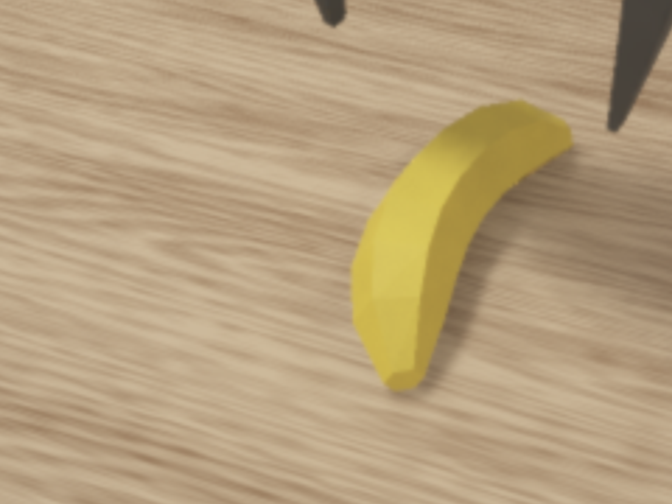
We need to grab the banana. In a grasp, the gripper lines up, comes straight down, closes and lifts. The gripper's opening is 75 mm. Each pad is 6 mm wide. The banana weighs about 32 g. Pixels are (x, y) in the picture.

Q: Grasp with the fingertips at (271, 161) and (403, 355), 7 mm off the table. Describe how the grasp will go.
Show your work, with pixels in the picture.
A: Way in: a finger hits the banana at (411, 340).
Answer: A finger hits the banana on the way in.
